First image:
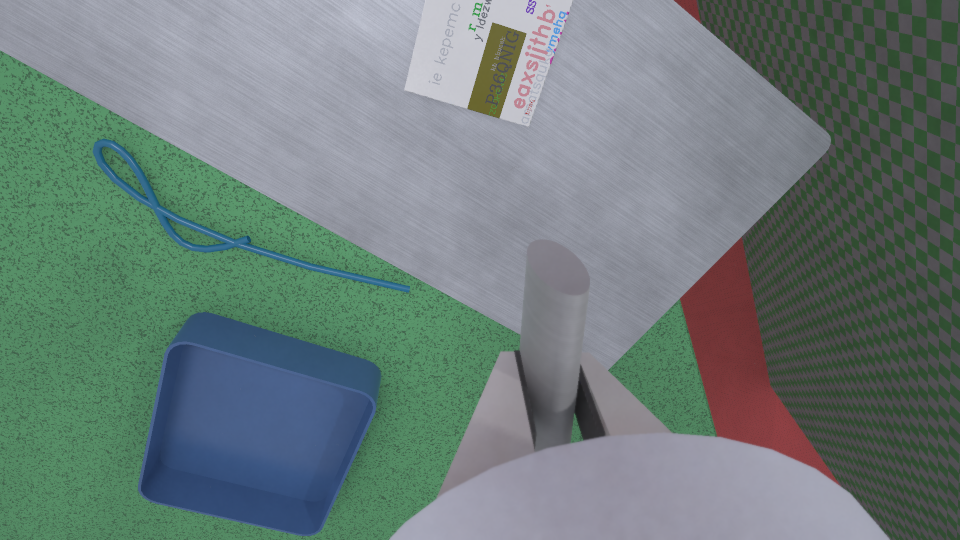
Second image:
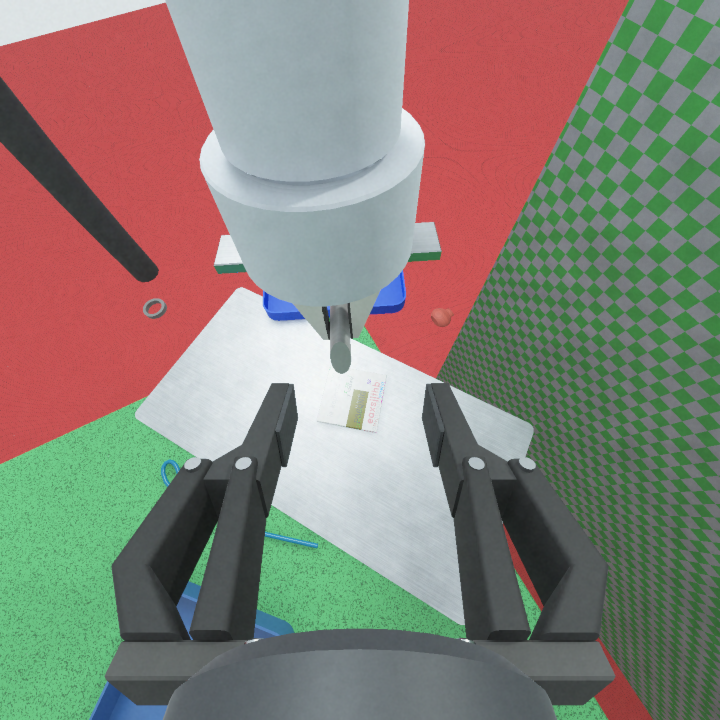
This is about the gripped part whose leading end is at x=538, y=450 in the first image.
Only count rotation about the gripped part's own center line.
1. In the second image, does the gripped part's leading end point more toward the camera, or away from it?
toward
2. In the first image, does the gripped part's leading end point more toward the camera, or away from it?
away
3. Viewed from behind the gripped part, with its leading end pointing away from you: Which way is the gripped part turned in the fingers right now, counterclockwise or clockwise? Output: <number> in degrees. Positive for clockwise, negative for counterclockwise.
-2
